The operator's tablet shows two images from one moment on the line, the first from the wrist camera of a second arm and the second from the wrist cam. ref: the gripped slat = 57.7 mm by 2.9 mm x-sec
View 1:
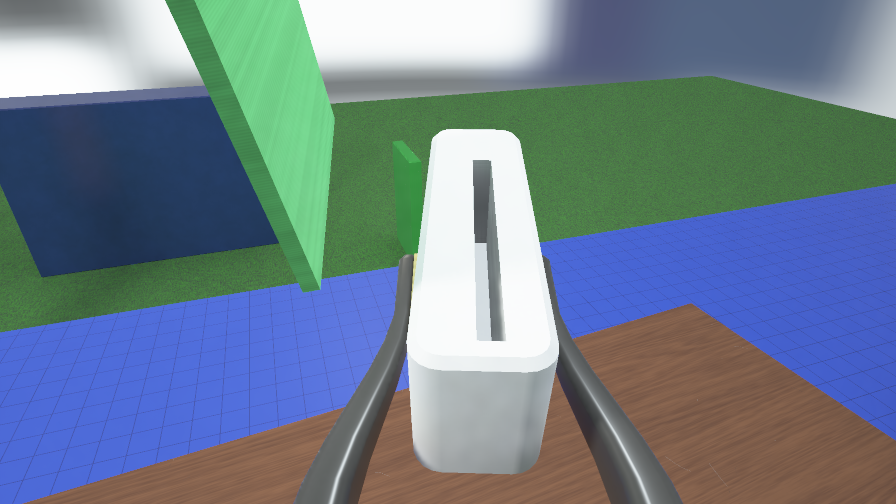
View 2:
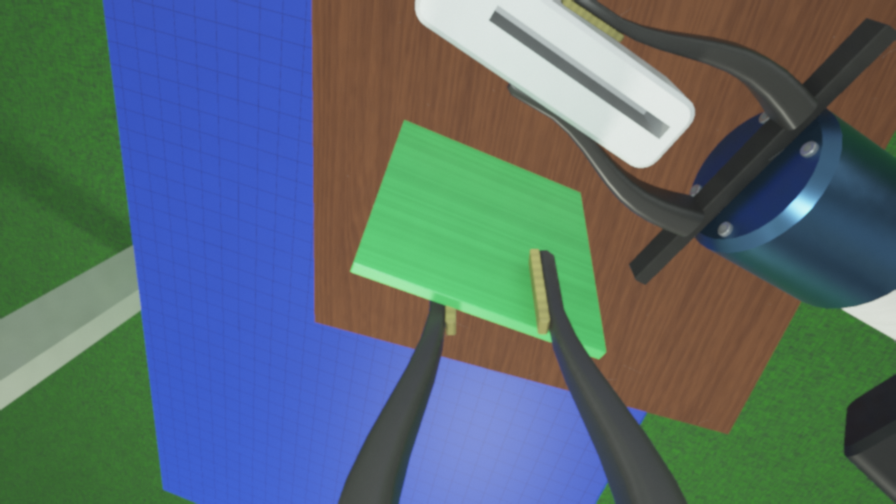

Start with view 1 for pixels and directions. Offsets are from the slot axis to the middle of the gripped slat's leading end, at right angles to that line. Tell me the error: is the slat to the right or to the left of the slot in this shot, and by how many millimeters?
To the left, 31.9 millimeters

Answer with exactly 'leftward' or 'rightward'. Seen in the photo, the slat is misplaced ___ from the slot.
leftward

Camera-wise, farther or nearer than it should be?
Farther

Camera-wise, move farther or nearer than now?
Nearer

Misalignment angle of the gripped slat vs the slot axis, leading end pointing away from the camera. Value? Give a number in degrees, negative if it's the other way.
6

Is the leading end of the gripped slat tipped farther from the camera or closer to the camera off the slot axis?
Farther

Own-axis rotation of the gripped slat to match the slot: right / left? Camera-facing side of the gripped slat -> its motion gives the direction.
Left

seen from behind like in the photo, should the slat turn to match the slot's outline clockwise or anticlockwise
clockwise

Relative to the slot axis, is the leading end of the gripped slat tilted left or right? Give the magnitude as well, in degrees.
Right, 8°

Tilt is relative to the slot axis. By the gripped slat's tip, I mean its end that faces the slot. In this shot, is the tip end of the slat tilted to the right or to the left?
It's tilted to the right.

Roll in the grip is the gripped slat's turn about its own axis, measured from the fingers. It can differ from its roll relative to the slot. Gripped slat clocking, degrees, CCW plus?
-24°

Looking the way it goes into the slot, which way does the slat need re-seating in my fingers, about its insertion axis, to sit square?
Counterclockwise
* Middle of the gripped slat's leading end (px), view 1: x=322, y=188
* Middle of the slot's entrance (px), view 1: x=485, y=229
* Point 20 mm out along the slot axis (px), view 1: x=491, y=133
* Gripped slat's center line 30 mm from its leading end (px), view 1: x=268, y=40
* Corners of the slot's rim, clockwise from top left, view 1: x=472, y=159, x=491, y=160, x=506, y=341, x=476, y=340
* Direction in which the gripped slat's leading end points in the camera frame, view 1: [0.13, 0.72, 0.68]
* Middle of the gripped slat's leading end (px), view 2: x=493, y=160
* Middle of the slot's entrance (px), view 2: x=582, y=75
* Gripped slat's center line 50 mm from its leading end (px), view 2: x=485, y=275
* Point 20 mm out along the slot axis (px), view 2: x=589, y=93
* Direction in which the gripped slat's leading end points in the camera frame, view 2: [0.10, -0.65, 0.75]
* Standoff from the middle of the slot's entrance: 4.4 mm
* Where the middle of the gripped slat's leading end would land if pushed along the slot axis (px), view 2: x=494, y=155
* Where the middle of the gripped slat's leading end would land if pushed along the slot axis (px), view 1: x=325, y=207

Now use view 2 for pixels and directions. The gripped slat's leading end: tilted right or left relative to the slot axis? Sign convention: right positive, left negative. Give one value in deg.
-1
